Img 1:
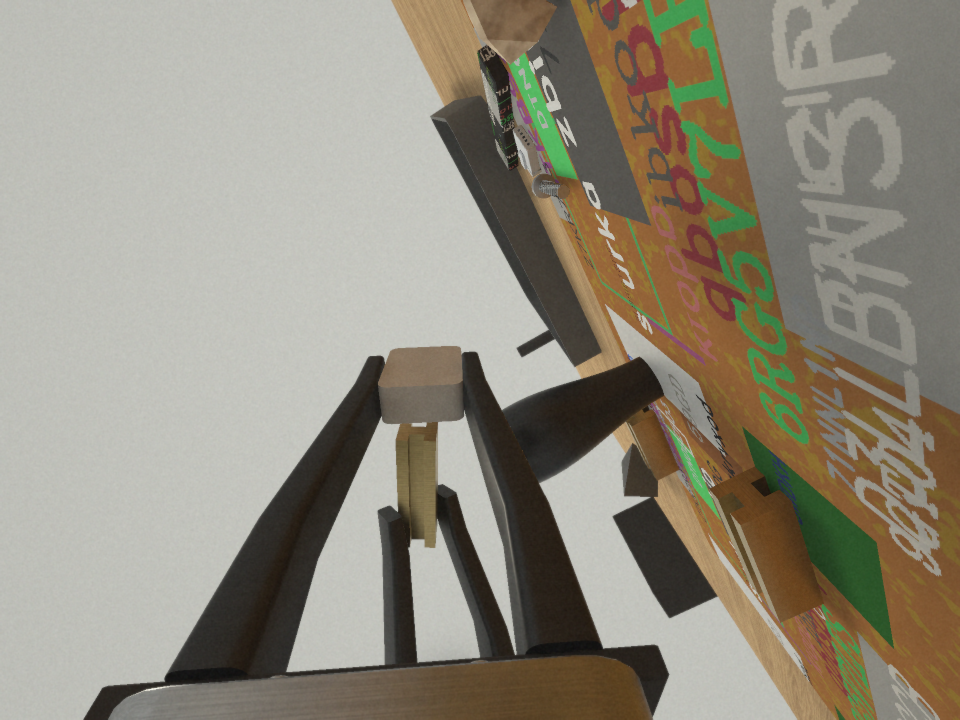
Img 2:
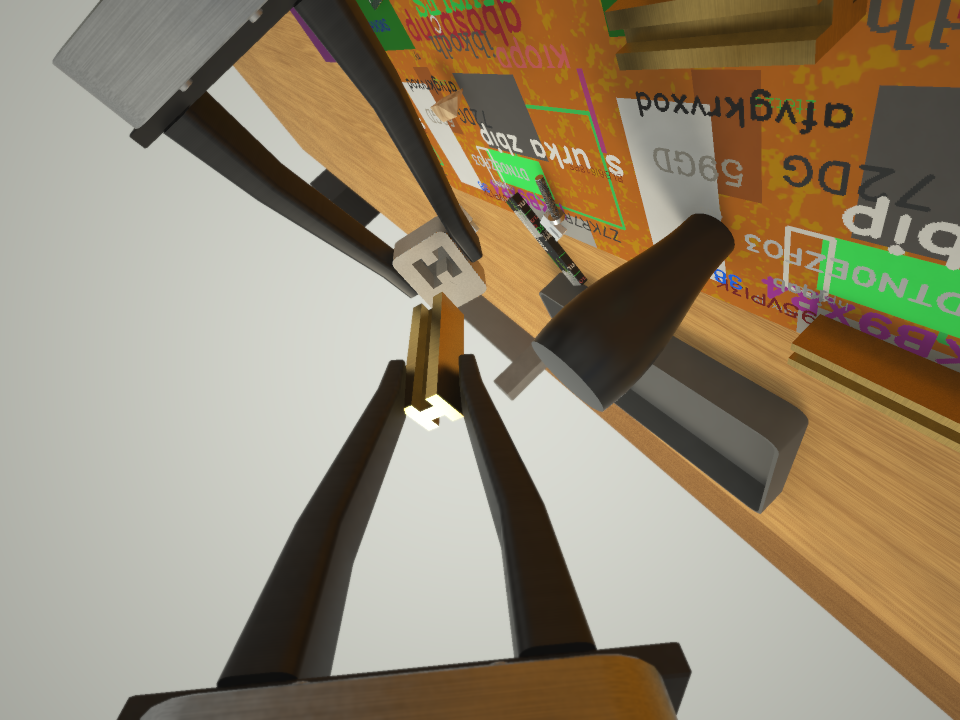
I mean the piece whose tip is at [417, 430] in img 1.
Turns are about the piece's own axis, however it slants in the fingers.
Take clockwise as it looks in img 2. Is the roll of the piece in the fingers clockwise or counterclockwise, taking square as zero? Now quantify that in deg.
31.4° counterclockwise

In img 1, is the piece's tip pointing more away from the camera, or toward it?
Toward

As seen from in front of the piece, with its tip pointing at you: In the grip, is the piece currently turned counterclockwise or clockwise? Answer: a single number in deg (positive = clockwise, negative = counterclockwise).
+31.4

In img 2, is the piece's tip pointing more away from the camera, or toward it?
Away

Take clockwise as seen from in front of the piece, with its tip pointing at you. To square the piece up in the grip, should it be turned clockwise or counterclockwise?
Counterclockwise

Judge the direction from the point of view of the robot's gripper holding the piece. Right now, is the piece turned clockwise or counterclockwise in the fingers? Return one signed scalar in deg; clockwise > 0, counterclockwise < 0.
-31.4
